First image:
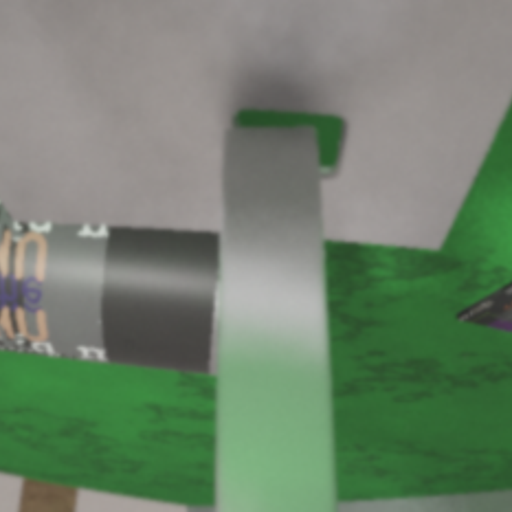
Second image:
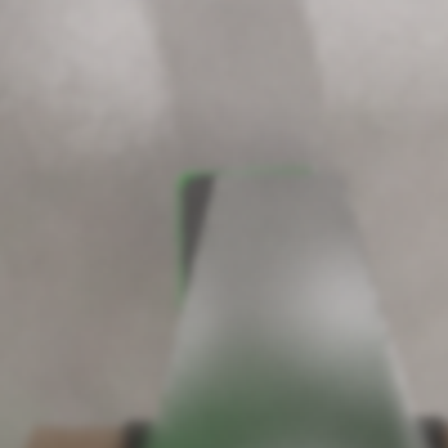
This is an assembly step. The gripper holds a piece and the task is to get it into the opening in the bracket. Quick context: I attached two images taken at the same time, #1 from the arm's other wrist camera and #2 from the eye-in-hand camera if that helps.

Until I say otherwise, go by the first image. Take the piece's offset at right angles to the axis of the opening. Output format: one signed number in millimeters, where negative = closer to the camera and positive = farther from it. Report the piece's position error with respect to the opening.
1.2

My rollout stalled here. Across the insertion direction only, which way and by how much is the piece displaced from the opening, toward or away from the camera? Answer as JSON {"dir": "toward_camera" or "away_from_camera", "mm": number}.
{"dir": "away_from_camera", "mm": 1.2}

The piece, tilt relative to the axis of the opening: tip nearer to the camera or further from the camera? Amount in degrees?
3 degrees further

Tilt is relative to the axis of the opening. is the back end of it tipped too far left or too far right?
right

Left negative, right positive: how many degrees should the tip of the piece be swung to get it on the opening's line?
5°
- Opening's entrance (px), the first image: (289, 146)
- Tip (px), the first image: (270, 155)
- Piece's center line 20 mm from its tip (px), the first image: (272, 299)
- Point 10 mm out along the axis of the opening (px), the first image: (282, 214)
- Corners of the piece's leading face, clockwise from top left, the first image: (223, 128), (317, 126), (313, 181), (229, 182)
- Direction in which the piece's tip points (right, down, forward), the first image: [-0.02, -0.93, 0.38]
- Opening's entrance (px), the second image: (254, 246)
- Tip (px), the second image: (280, 235)
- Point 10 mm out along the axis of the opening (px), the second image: (265, 268)
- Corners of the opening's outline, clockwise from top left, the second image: (181, 176), (326, 173), (327, 313), (183, 318)
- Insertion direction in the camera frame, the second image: [-0.11, 0.07, 0.99]
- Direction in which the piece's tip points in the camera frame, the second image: [-0.01, 0.02, 1.00]
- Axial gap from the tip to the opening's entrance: 0.9 mm
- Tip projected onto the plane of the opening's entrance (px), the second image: (279, 233)
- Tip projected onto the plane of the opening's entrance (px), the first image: (271, 149)

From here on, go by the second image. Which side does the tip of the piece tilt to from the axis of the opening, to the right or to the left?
Right

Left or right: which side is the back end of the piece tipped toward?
Left

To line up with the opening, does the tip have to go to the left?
Yes

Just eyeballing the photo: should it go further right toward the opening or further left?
It should go further left.
